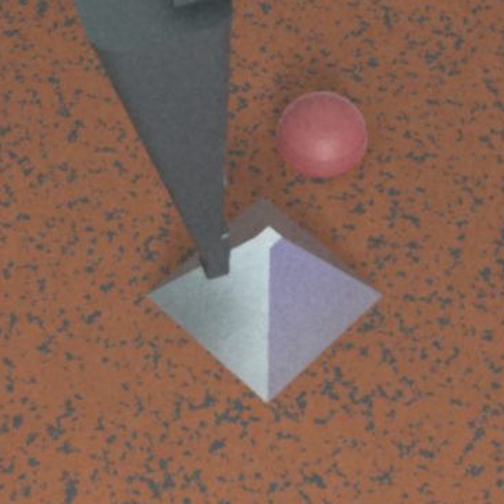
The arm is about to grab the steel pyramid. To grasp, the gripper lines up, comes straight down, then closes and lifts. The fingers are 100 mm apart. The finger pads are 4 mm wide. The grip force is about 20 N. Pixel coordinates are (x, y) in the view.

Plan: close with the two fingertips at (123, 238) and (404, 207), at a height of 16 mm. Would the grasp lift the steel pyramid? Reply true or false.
false
